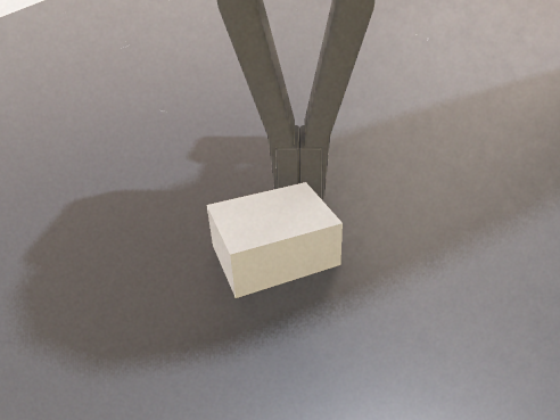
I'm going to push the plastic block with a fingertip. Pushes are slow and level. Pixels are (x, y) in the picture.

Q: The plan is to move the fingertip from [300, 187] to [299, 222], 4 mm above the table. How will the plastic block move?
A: It slides, and turns clockwise by about 25° (seen from above).
